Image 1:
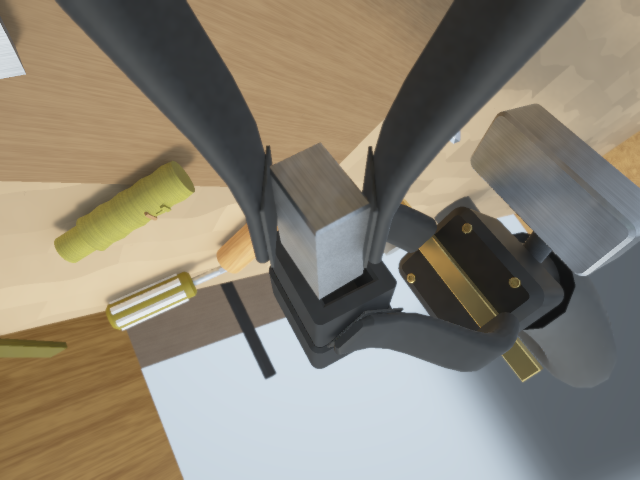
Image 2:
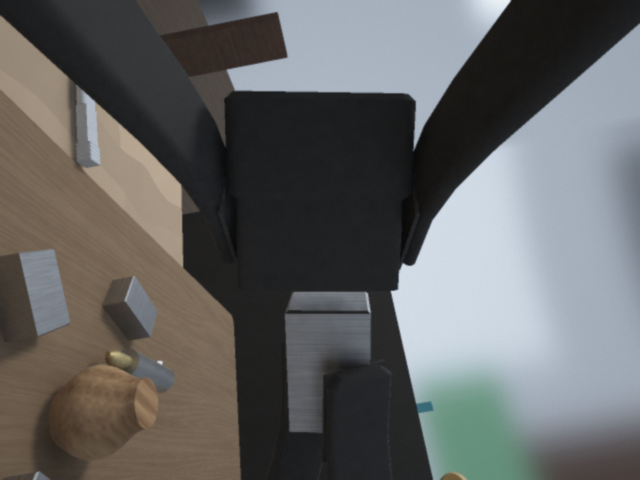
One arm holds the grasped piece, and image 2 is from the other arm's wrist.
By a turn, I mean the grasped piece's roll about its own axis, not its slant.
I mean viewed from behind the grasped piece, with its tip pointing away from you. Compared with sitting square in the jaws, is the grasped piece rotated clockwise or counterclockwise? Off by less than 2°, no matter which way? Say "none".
Counterclockwise
